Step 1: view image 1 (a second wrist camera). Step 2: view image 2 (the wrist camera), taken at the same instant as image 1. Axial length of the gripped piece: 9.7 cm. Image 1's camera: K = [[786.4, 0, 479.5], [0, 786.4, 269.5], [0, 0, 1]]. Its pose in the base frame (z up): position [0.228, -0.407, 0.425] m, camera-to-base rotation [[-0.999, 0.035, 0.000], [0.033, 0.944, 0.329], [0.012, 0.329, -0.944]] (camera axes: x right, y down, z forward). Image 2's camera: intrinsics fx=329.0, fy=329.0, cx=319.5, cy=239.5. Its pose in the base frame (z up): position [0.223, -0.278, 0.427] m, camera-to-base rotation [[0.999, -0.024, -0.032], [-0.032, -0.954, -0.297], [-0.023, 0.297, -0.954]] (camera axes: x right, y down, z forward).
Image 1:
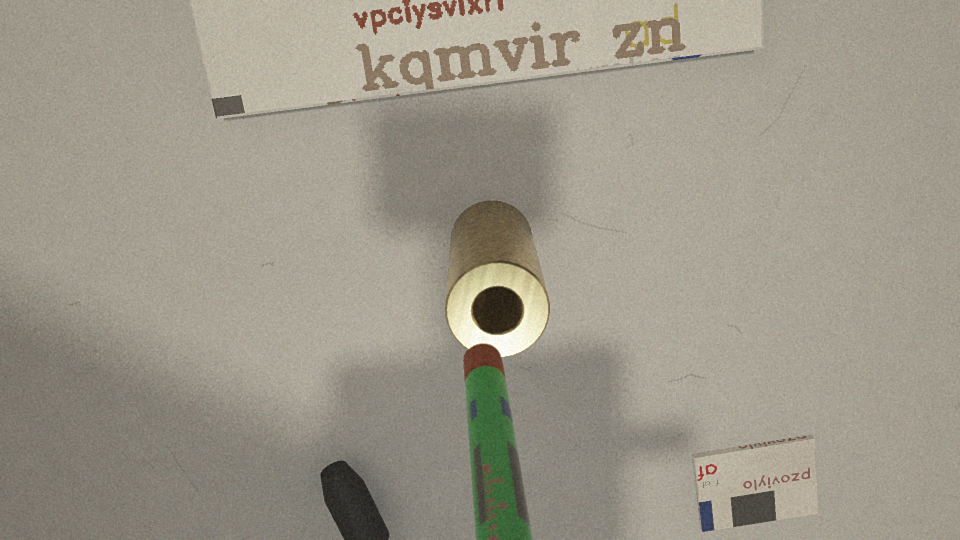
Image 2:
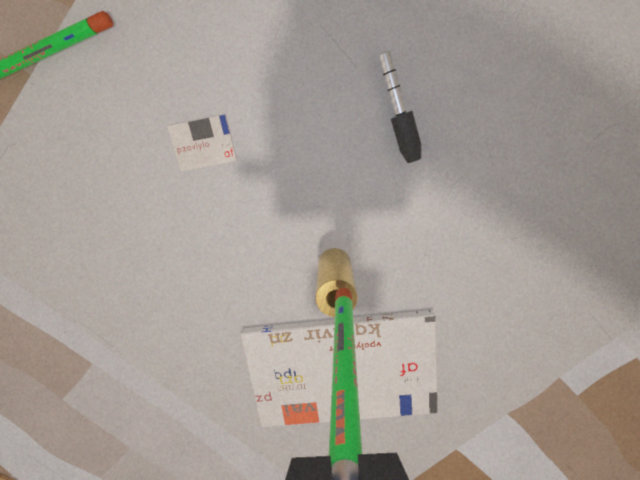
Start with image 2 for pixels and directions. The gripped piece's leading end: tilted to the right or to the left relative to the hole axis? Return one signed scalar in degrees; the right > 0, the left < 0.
2
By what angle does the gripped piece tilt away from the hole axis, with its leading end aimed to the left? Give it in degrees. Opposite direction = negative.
-2
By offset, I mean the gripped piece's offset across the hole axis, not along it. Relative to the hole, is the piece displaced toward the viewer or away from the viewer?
Toward the viewer
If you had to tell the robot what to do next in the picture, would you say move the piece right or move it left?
I'd say move it left.
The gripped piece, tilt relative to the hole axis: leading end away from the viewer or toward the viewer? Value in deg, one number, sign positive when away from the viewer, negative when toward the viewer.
3
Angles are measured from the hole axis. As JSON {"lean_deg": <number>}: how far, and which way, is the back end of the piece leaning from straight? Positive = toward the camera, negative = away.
{"lean_deg": 3}
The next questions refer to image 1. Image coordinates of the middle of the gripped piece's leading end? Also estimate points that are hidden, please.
(482, 357)
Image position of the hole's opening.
(497, 310)
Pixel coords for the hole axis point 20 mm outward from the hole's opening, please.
(501, 357)
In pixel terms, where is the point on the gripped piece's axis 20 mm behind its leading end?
(489, 417)
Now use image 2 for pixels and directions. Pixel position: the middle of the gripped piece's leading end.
(343, 294)
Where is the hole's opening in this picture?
(336, 299)
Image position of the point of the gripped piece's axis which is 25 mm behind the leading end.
(344, 322)
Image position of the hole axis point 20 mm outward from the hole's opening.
(337, 321)
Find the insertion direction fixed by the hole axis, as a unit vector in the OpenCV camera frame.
[0.02, -0.30, 0.95]
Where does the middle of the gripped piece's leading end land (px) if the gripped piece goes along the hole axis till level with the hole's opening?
(343, 287)
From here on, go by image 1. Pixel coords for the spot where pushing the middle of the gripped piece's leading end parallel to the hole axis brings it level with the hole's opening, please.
(481, 341)
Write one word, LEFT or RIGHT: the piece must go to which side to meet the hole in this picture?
RIGHT
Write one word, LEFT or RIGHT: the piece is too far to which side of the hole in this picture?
LEFT
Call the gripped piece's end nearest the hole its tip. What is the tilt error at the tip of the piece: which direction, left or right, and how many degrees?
Left, 2°
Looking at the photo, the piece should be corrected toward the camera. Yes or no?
Yes
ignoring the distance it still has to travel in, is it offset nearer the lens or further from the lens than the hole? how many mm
further from the lens, 6.0 mm
